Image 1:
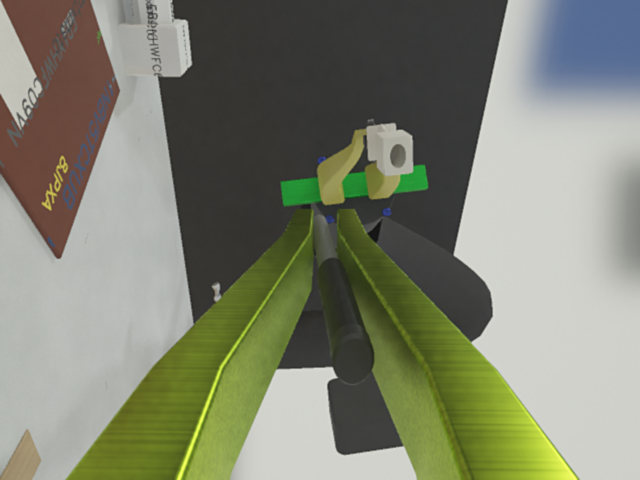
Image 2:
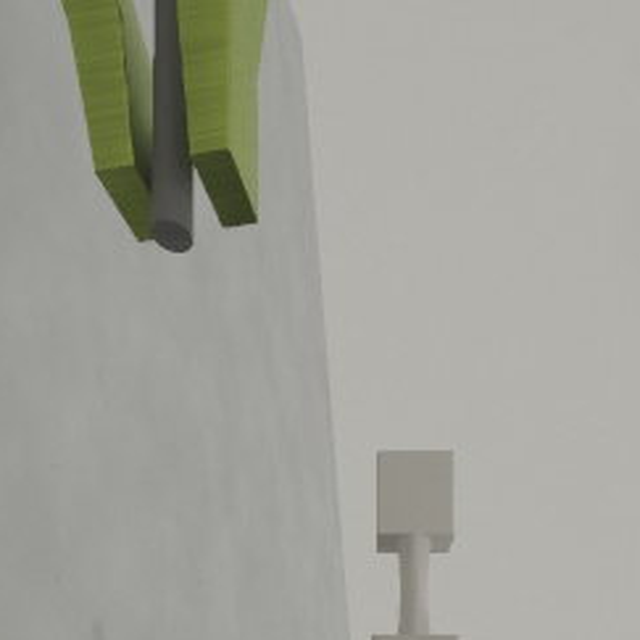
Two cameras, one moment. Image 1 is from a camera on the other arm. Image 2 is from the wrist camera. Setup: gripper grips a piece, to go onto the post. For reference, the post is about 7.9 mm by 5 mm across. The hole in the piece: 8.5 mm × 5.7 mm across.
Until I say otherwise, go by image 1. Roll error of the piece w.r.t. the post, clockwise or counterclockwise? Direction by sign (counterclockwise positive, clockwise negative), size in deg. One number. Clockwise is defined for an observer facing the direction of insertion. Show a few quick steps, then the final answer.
Across its leading end, its midline runs from (397, 137) to (398, 174)
Matched to the post, that would run from (399, 136) to (396, 174)
So it's rolled about 6° clockwise
Answer: -6
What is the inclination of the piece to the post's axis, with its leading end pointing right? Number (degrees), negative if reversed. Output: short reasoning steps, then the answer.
Leading end at (398, 156)
50 mm back along its center line: (368, 130)
If it were straight, that would be at (371, 135)
The difference has a component of 3.3 px left
At about 2.26 px/mm, that's 3.3 / 2.26 = 1.5 mm
Its rear end leans asin(1.5 / 50) = 2° that way, so its leading end points right
Answer: 2
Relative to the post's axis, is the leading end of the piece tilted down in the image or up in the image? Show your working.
Leading end at (398, 156)
50 mm back along its center line: (368, 130)
If it were straight, that would be at (371, 135)
The difference has a component of 4.7 px up in the image
At about 2.32 px/mm, that's 4.7 / 2.32 = 2.0 mm
Its rear end leans asin(2.0 / 50) = 2° that way, so its leading end points down in the image
Answer: down
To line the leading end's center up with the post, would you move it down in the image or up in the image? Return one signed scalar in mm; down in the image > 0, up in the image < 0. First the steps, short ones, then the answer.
Leading end at (398, 156), post at (319, 227)
Gap along the axis ≈ 26.5 mm
Pushed straight on, it lands at (419, 172)
Its miss has a component of 52.5 px up in the image
Scale that way ≈ 3.27 px/mm
Offset = 52.5 / 3.27 = 16.1 mm
Answer: 16.1
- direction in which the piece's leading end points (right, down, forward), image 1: [0.11, 0.38, -0.92]
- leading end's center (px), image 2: (413, 464)
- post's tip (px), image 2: (171, 236)
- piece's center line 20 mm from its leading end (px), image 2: (413, 608)
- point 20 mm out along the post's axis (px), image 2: (169, 384)
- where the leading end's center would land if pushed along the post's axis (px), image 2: (408, 284)
